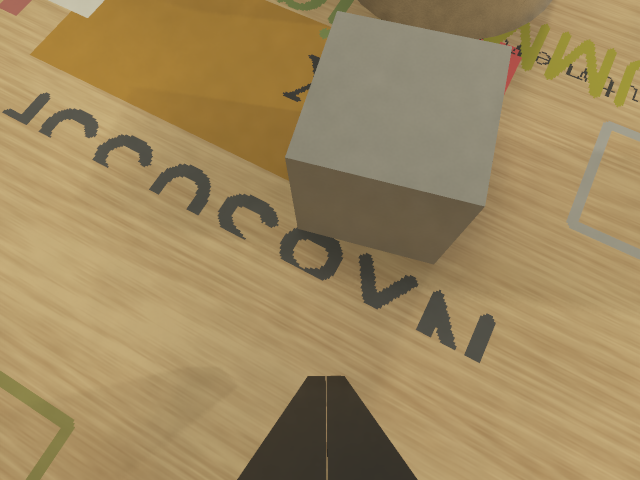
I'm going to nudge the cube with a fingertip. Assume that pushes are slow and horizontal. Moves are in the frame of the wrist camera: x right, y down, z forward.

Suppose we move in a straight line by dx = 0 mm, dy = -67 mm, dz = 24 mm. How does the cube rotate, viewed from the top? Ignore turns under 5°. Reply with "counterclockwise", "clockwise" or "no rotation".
clockwise

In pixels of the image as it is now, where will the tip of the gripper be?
[324, 150]

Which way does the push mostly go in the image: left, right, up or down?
up

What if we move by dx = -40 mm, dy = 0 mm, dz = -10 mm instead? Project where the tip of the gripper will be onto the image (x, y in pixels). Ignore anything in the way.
[160, 398]
